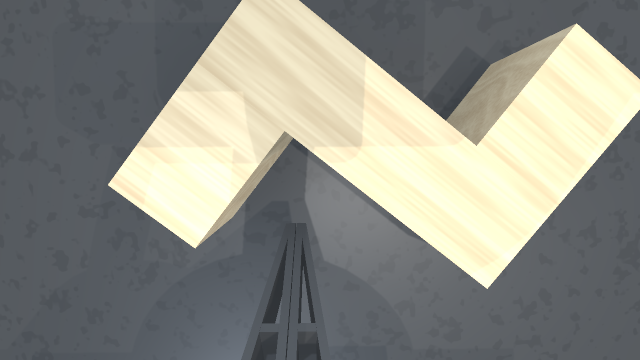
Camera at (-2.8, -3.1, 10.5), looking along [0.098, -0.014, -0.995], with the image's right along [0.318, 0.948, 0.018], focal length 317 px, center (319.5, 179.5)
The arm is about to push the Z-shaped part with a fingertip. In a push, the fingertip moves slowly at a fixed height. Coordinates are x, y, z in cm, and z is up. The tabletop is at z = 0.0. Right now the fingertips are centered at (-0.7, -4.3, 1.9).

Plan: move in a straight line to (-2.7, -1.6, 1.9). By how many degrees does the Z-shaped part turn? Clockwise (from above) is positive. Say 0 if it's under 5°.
0

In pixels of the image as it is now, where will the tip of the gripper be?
(369, 136)

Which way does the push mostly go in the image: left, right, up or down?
up

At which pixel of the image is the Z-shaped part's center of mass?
(368, 140)

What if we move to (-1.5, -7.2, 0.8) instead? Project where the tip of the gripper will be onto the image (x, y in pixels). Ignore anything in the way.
(203, 232)

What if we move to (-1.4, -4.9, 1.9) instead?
(268, 218)

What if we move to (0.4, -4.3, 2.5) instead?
(308, 280)
